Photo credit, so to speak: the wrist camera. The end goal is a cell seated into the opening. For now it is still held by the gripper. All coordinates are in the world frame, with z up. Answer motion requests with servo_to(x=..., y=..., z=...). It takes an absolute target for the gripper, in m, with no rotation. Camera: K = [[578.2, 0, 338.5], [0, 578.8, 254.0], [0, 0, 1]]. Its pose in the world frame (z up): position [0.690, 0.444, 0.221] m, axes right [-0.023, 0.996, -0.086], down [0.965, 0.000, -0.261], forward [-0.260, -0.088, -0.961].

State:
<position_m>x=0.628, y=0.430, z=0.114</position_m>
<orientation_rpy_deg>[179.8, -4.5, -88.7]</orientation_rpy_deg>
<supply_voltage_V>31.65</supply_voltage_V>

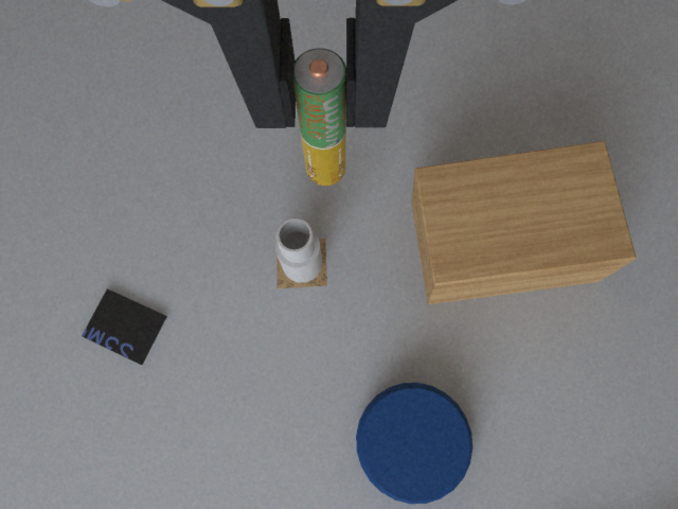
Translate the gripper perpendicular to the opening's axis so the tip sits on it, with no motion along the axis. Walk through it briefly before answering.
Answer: Now at x=0.628, y=0.430, z=0.114
Move by x=-0.004, y=-0.014, z=0.001
x: 0.628 - 0.004 = 0.624
y: 0.430 - 0.014 = 0.416
z: 0.114 + 0.001 = 0.115
Final answer: servo_to(x=0.624, y=0.416, z=0.115)

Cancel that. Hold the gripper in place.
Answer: servo_to(x=0.628, y=0.430, z=0.114)

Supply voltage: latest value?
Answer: 31.65 V
